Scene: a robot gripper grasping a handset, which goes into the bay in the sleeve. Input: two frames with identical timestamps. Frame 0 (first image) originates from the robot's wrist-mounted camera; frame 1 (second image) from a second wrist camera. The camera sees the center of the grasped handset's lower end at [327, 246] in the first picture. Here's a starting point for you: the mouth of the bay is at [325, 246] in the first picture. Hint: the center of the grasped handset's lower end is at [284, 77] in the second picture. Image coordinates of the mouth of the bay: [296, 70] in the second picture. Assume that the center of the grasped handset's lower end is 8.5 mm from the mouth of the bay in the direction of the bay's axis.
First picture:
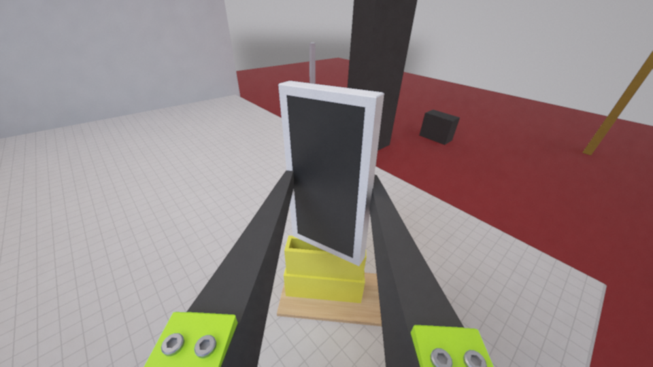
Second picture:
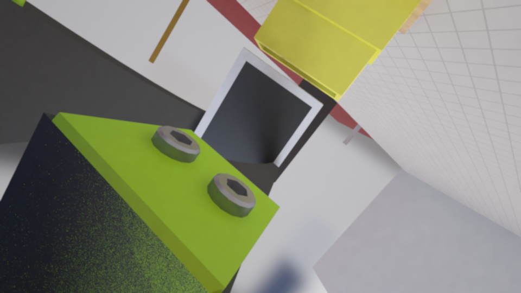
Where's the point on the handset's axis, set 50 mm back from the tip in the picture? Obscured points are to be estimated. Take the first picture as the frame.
[327, 187]
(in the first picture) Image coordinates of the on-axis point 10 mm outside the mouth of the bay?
[326, 236]
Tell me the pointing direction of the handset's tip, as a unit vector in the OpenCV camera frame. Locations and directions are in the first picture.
[0.00, 0.85, 0.53]
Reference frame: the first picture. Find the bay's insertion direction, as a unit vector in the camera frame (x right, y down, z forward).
[-0.03, 0.81, 0.58]
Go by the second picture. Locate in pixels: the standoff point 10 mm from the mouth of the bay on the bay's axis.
[286, 84]
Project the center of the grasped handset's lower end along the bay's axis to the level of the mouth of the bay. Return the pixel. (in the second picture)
[293, 64]
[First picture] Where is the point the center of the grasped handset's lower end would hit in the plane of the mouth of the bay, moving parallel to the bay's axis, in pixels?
[326, 254]
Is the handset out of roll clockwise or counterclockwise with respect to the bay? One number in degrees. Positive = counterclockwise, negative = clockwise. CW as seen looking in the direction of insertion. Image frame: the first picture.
-26
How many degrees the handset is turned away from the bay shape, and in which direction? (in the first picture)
26° clockwise
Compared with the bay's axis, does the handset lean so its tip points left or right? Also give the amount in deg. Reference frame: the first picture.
right, 2°
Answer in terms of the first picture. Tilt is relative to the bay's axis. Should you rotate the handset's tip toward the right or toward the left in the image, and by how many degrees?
Toward the left, 2°
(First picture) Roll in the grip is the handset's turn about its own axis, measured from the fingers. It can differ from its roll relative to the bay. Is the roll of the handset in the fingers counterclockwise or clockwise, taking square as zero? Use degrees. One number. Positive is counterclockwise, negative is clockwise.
-29
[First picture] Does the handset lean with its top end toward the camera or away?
away
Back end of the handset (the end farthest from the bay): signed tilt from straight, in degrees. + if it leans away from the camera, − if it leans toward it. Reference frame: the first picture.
3°
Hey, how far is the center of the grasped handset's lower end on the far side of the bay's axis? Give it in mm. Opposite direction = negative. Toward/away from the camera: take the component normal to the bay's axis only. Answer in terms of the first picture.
-7.5
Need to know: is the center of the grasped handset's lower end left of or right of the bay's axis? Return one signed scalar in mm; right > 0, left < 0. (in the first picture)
0.9
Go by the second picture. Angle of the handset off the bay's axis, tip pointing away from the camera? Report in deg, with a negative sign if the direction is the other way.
-2
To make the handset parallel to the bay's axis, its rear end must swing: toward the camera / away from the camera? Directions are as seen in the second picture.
toward
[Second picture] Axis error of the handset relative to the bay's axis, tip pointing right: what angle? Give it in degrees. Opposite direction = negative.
-3
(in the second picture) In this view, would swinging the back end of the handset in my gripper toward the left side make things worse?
No
